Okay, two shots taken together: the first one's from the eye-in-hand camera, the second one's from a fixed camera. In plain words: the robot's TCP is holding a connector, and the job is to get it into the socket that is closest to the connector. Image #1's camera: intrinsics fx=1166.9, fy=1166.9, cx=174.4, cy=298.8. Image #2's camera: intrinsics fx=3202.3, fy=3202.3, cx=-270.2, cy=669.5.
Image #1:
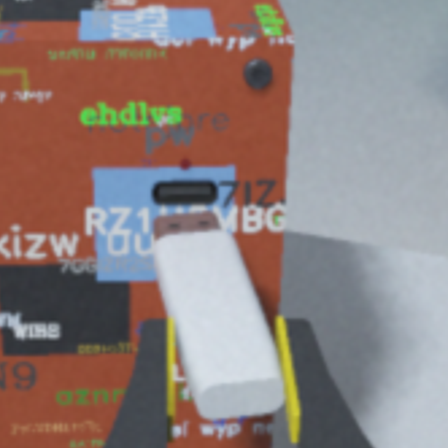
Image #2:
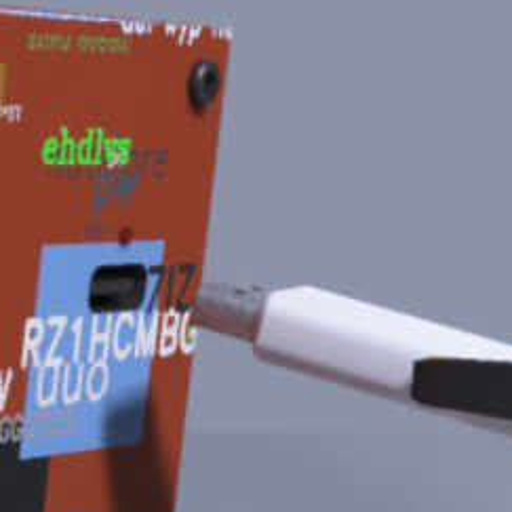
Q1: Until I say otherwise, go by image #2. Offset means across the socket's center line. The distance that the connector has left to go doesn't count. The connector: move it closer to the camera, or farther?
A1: Farther
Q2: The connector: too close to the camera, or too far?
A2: Too close
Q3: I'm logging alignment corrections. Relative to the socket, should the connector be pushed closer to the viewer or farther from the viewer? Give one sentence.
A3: It should be pushed farther from the viewer.
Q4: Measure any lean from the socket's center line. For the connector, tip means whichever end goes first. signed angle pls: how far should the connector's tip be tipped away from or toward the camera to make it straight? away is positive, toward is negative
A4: +9°
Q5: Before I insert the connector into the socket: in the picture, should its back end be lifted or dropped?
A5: Lifted
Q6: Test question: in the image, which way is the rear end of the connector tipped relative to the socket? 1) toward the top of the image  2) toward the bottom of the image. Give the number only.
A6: 2
